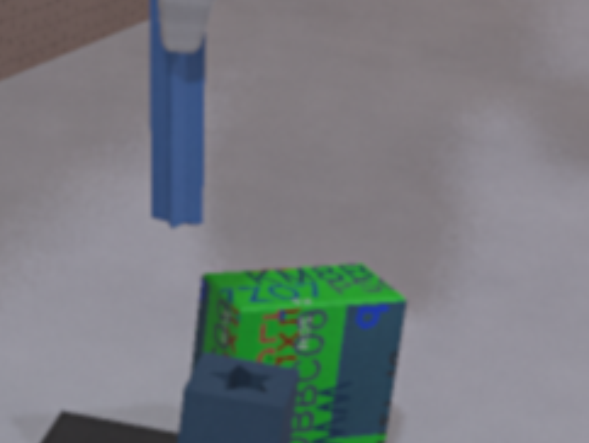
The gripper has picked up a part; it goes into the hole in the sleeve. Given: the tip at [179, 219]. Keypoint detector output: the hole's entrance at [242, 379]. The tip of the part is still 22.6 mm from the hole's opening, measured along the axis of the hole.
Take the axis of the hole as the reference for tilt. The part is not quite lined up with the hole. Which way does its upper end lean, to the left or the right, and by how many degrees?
To the left, 5°
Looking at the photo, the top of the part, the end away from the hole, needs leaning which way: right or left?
right
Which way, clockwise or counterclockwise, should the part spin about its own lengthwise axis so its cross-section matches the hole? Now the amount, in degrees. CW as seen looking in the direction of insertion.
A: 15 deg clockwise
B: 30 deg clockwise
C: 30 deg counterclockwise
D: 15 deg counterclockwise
A
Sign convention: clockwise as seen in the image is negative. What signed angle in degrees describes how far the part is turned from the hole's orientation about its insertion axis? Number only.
15
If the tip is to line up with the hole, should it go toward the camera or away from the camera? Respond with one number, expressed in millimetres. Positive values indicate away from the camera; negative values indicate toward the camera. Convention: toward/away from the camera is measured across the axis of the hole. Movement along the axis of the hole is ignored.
-1
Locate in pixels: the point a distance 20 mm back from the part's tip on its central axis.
[180, 85]
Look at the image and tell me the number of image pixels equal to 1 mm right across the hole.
7.0
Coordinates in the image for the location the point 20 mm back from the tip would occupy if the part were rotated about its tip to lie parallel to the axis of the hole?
[193, 81]
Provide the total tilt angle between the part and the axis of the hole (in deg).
7 deg
